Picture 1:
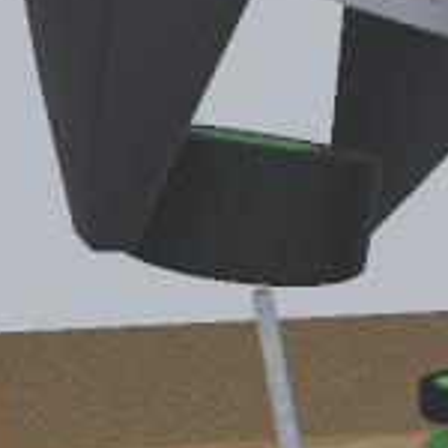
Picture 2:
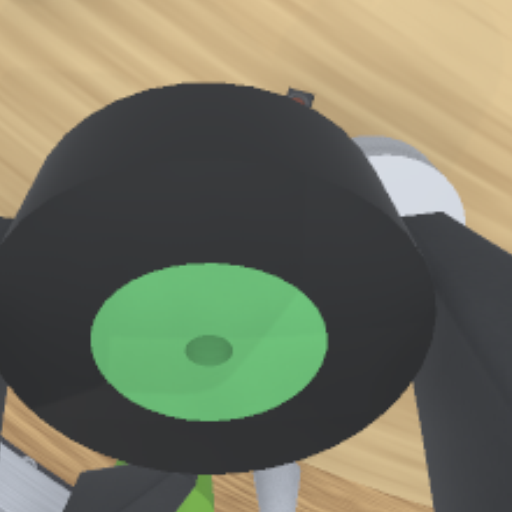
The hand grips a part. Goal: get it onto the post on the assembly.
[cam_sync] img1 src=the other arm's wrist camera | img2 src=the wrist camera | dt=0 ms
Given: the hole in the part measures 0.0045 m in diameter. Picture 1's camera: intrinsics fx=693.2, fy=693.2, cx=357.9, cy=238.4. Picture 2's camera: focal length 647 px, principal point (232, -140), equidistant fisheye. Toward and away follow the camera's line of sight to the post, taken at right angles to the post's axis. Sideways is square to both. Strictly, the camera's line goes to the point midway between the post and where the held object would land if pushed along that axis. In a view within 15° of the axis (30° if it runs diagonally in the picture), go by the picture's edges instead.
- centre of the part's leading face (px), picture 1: (241, 251)
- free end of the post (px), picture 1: (261, 290)
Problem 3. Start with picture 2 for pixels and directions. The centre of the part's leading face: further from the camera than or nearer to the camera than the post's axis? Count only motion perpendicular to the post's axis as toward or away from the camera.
nearer
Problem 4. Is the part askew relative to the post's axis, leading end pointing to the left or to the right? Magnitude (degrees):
17 degrees left
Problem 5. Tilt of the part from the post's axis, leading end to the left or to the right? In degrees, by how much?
17 degrees left
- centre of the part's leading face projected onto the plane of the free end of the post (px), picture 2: (218, 226)
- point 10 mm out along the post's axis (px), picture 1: (251, 234)
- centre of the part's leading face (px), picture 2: (207, 243)
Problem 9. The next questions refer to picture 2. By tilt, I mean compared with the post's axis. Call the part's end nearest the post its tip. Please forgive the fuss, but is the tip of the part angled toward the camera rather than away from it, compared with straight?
Yes
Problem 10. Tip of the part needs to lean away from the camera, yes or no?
Yes
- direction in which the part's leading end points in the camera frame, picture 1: [-0.16, 0.97, 0.18]
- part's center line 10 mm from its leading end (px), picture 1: (249, 195)
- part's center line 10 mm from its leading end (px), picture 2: (208, 292)
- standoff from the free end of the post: 6.8 mm
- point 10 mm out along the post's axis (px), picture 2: (200, 282)
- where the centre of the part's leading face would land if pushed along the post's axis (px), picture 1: (248, 288)
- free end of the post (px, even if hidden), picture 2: (217, 252)
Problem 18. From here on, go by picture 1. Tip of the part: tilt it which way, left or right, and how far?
17° to the right
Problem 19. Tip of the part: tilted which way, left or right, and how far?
17° to the left
